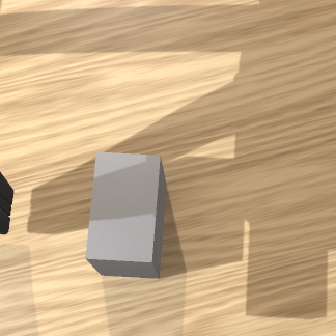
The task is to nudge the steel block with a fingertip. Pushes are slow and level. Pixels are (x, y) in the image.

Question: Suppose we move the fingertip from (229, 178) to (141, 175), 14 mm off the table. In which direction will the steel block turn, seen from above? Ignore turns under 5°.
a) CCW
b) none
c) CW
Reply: a

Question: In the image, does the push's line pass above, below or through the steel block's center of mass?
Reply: Above it

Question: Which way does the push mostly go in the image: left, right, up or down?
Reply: left
